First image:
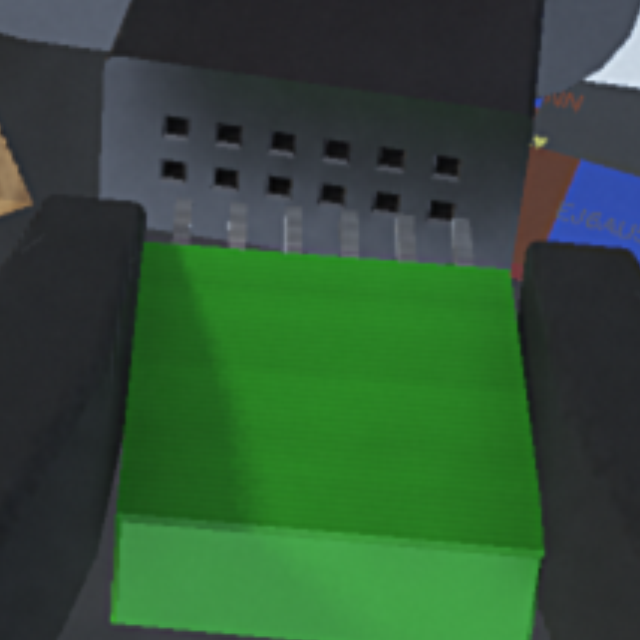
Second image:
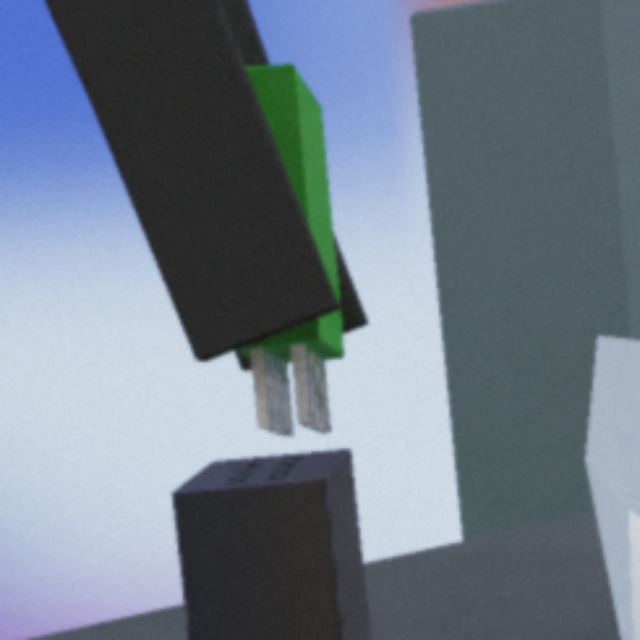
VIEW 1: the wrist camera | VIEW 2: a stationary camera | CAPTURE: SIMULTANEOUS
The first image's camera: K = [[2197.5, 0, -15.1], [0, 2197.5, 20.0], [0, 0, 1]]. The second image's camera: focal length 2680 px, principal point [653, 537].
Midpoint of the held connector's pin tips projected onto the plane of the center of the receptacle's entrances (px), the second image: [299, 465]
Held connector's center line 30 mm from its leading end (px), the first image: [322, 577]
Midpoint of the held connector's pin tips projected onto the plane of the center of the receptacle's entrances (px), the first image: [325, 209]
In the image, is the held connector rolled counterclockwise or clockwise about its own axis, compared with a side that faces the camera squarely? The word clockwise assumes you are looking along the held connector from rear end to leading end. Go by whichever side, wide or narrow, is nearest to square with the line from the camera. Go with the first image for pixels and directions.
Clockwise
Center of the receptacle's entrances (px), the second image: [266, 469]
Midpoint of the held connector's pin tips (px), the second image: [296, 430]
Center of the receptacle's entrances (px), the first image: [307, 170]
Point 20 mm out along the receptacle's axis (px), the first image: [260, 364]
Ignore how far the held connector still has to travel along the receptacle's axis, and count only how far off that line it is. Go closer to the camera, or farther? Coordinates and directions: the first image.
Closer.
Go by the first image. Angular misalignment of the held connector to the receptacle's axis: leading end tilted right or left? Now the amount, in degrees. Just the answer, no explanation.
Left, 8°
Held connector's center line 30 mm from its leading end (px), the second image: [265, 99]
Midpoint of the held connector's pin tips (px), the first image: [318, 237]
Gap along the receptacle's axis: 3 mm
